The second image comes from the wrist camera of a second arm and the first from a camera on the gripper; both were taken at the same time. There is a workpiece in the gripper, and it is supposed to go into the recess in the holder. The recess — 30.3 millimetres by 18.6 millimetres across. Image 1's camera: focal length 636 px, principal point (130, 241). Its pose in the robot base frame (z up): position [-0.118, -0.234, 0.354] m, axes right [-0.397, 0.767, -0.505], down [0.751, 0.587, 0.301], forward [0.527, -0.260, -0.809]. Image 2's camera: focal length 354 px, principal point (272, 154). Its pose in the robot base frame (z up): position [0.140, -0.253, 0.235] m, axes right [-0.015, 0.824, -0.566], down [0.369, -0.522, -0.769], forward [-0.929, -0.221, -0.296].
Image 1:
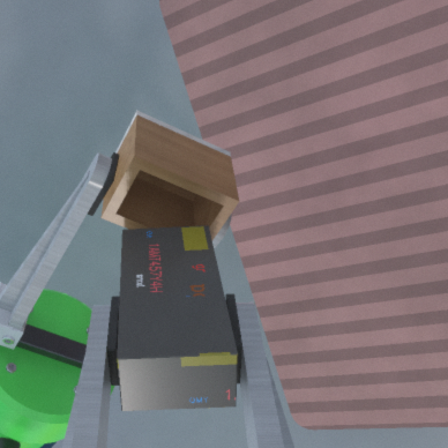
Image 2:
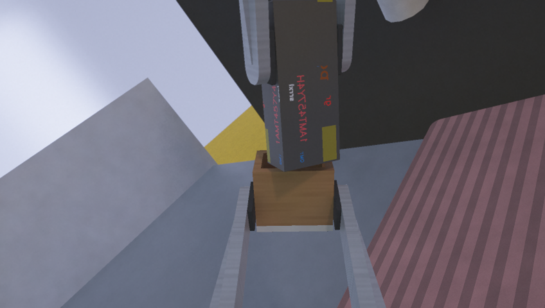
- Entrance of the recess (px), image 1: (169, 209)
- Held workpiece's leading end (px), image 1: (166, 249)
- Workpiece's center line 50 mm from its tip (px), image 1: (174, 340)
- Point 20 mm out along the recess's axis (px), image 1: (170, 246)
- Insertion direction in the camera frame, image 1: [0.04, -0.59, 0.81]
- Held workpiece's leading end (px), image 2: (303, 161)
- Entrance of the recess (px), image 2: (292, 159)
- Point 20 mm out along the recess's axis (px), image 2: (291, 120)
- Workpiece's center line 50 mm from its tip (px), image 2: (297, 47)
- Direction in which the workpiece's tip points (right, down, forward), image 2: [0.07, 0.96, 0.26]
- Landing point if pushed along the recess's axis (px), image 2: (303, 170)
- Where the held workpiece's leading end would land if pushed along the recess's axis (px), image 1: (165, 241)
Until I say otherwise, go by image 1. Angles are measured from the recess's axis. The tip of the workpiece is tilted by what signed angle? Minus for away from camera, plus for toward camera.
-8°
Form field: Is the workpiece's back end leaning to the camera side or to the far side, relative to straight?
The back end leans 8° to the camera side.
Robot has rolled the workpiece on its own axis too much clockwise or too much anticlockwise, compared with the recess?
anticlockwise
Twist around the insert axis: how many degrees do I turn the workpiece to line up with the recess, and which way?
28°, clockwise
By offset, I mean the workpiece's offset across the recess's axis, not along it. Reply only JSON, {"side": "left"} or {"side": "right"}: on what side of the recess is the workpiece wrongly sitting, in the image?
{"side": "left"}
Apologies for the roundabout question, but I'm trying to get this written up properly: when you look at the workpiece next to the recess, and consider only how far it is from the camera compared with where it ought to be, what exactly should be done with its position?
Move it closer to the camera
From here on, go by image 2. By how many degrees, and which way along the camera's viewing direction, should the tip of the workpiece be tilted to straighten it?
8° away from the camera
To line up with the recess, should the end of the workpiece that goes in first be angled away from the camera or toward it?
away
